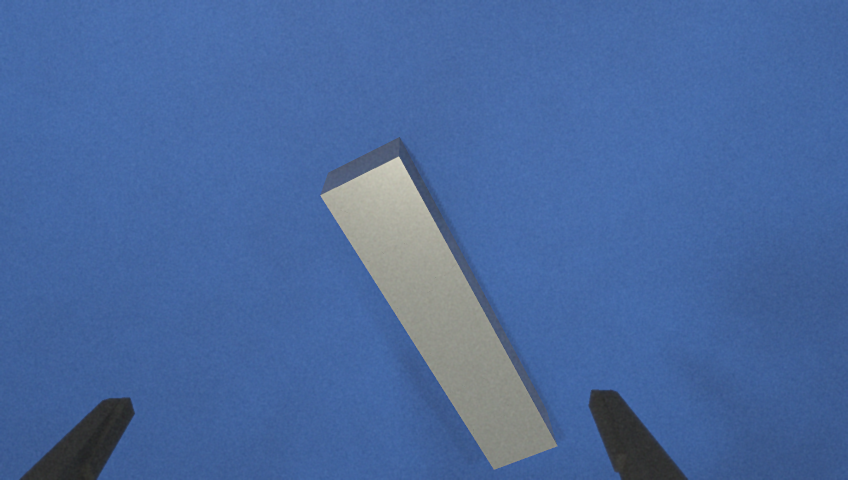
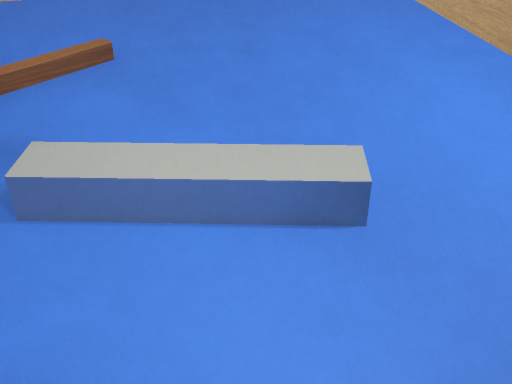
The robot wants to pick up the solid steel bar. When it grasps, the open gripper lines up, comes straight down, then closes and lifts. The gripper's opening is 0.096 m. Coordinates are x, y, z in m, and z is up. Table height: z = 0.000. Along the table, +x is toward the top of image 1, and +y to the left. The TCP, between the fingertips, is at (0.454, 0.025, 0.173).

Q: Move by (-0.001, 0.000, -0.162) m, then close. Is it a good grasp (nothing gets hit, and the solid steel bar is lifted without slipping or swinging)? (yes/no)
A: no
